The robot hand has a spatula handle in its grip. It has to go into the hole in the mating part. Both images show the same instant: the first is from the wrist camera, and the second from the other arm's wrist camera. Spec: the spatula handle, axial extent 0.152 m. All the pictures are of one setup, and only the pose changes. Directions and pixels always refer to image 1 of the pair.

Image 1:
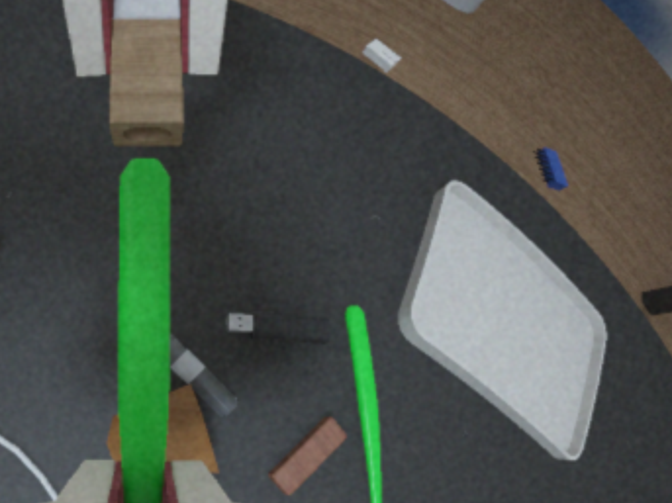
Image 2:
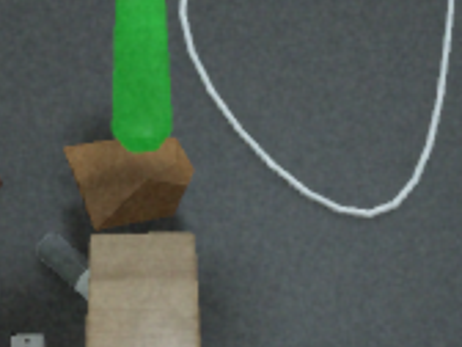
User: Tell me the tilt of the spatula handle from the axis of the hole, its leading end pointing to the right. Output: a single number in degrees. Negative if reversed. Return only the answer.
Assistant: 0
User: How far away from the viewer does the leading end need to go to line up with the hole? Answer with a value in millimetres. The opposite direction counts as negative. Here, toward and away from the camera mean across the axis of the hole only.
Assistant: 14
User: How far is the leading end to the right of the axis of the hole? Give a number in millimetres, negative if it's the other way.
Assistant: 0
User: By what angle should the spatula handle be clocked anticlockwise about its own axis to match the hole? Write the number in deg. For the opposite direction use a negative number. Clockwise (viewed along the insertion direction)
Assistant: 2
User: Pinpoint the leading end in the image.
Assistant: (144, 162)

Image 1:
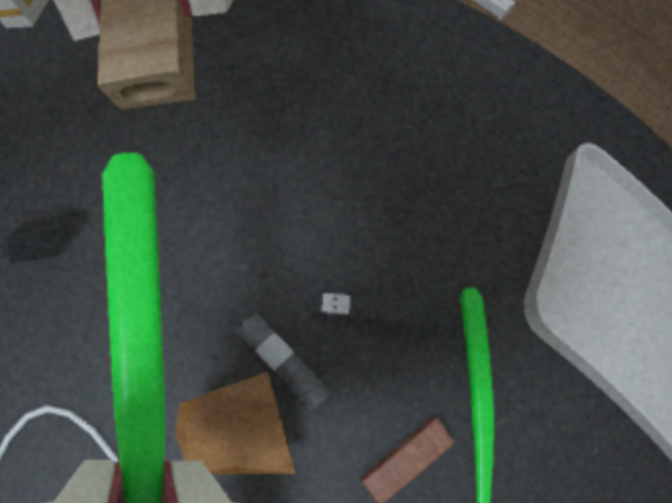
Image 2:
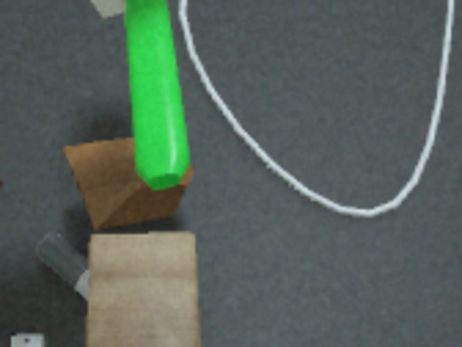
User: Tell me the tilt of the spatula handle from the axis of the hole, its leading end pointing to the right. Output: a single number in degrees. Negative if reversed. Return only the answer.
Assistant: -3
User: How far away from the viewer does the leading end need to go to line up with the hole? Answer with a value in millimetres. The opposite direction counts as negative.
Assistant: -1
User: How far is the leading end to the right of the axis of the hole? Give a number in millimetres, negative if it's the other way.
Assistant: -4
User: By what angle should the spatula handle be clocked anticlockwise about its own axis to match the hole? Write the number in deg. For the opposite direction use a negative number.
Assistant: 20
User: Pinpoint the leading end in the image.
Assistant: (127, 157)

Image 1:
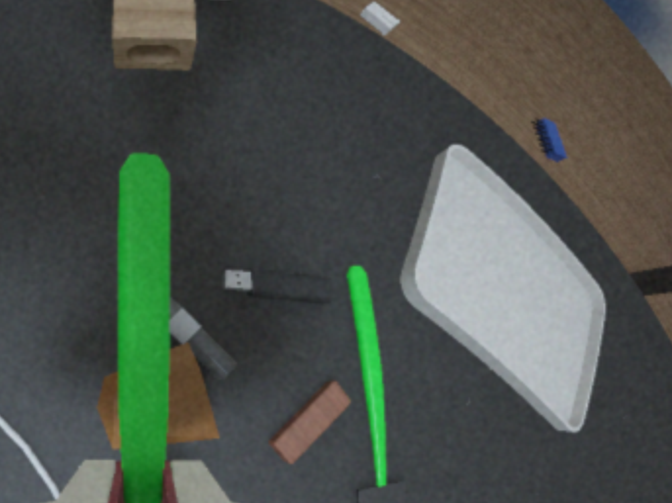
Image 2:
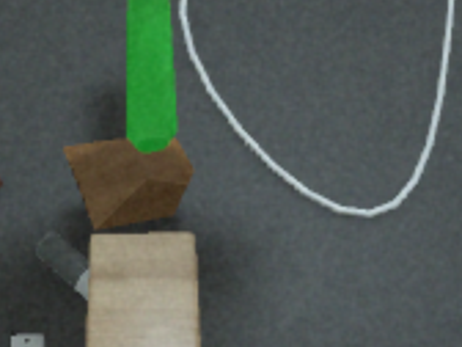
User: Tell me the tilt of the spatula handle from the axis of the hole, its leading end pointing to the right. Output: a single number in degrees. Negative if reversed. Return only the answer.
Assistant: 0
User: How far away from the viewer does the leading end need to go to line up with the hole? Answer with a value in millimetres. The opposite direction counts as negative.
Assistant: -1
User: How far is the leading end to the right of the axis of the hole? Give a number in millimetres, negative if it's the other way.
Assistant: -2
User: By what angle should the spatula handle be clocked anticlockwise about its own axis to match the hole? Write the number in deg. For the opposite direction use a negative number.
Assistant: 16
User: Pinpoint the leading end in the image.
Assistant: (144, 157)

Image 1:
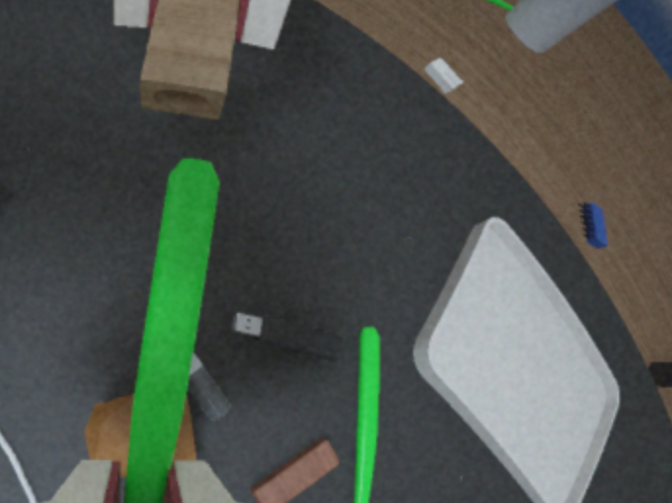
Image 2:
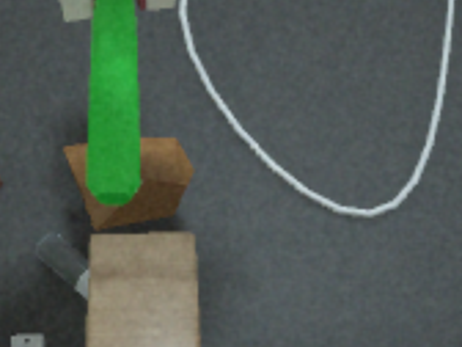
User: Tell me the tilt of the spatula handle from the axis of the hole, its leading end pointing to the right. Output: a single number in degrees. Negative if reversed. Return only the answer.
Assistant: -1
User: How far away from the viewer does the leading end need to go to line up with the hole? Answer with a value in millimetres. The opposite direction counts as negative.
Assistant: -2
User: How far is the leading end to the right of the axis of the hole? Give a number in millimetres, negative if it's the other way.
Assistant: 6
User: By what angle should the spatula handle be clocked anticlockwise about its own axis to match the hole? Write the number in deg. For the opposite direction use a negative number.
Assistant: -4
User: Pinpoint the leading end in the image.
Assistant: (196, 162)

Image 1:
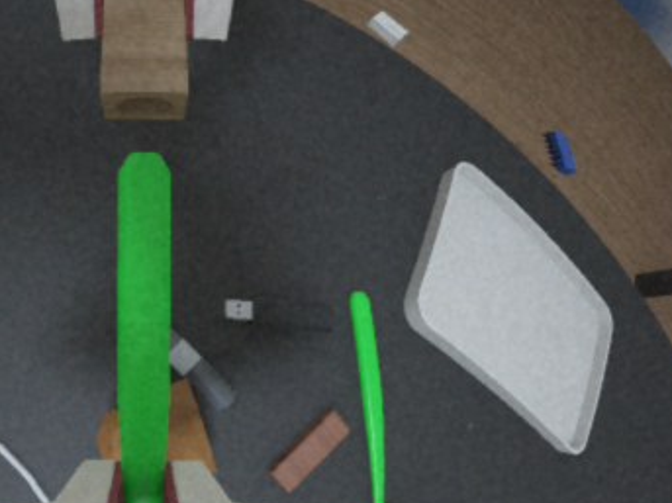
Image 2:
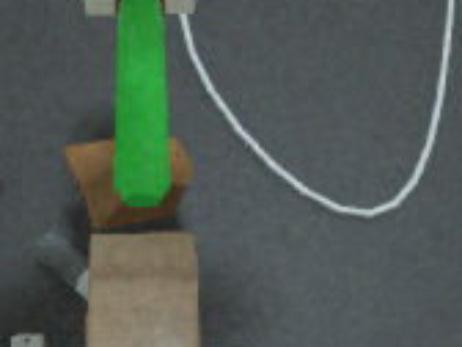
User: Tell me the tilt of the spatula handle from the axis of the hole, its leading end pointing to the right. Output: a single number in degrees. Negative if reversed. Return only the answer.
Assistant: 0
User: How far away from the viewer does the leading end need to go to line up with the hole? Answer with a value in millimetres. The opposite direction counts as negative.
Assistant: 0
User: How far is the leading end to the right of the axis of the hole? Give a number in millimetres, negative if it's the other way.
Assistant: 0
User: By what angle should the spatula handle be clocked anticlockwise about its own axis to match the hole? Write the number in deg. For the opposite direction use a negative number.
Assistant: 0
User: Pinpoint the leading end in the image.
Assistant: (144, 155)

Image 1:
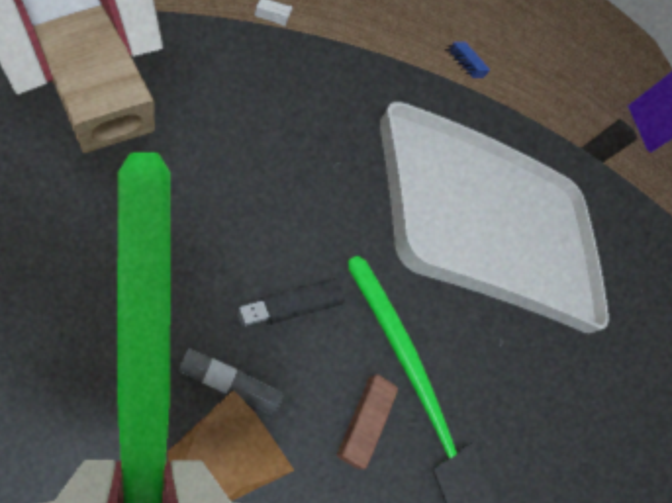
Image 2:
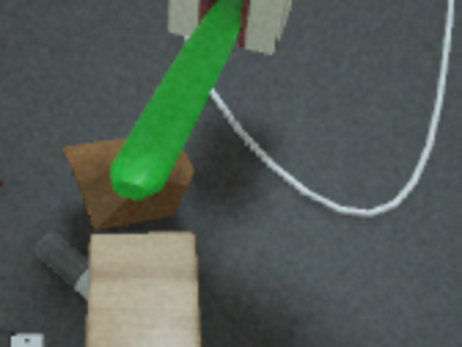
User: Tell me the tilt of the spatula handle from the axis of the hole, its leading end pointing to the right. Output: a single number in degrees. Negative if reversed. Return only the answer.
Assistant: 21
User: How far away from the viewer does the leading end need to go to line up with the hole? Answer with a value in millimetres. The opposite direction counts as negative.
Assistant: 4
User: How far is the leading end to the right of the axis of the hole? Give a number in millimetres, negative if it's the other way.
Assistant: 3
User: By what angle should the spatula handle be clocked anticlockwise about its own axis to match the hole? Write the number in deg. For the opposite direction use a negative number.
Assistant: 0
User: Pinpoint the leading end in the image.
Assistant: (144, 155)
